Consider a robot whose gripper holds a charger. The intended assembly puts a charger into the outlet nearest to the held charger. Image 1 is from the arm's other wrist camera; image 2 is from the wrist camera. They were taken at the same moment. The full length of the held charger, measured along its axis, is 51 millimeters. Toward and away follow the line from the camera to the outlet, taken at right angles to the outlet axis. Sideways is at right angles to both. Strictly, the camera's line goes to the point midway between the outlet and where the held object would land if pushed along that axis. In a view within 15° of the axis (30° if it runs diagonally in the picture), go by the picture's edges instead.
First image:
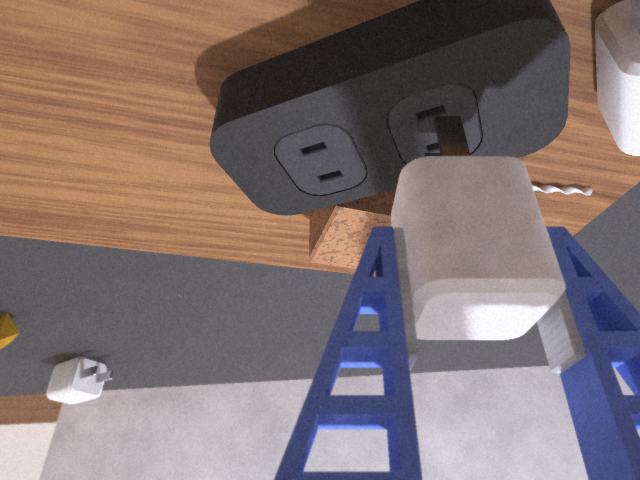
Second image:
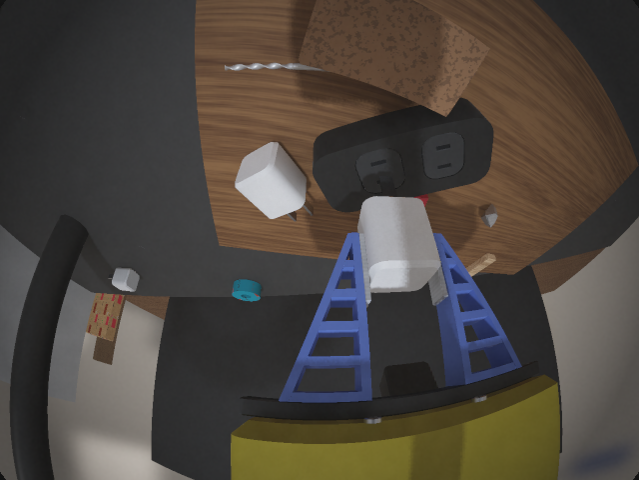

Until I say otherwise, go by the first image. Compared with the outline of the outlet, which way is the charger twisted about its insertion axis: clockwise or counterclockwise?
It's twisted clockwise.
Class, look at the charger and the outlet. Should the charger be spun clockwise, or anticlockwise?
anticlockwise
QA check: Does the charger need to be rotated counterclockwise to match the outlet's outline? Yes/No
Yes
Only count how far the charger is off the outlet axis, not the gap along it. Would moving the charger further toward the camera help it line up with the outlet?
No
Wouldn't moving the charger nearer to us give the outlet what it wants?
No
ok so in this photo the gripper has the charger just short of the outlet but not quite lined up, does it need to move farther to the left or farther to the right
farther to the left
